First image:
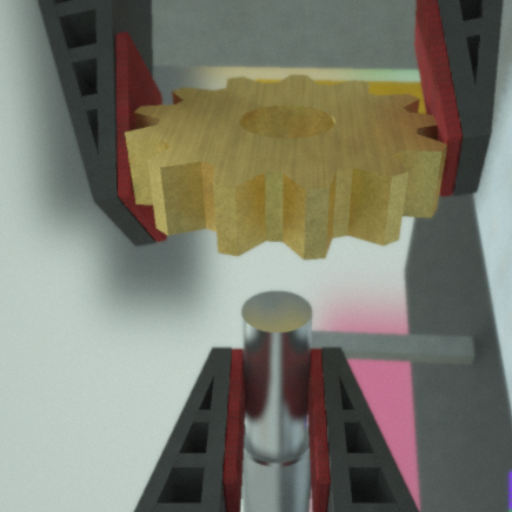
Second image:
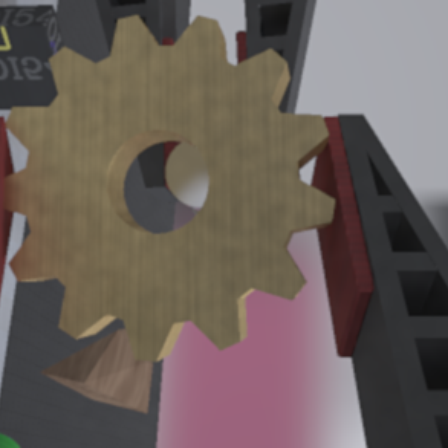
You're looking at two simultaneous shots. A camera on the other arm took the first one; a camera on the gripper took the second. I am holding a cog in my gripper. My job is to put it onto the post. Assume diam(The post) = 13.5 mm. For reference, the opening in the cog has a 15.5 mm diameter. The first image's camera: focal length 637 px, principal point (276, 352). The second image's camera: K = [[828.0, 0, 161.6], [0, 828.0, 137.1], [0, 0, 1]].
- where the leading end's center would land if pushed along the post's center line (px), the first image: (285, 293)
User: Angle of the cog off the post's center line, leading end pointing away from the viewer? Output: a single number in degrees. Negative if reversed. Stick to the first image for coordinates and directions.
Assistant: -1
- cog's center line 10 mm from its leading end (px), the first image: (287, 125)
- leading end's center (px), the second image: (170, 188)
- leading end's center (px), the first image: (286, 182)
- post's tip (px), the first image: (276, 310)
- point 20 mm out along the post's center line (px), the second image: (182, 155)
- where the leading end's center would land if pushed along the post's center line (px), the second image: (193, 202)
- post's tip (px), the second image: (200, 171)
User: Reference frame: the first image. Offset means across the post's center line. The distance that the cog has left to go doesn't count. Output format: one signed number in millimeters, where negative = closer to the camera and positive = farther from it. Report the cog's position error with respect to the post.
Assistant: 5.8
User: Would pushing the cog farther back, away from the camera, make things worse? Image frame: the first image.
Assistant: Yes
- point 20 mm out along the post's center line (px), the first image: (277, 215)
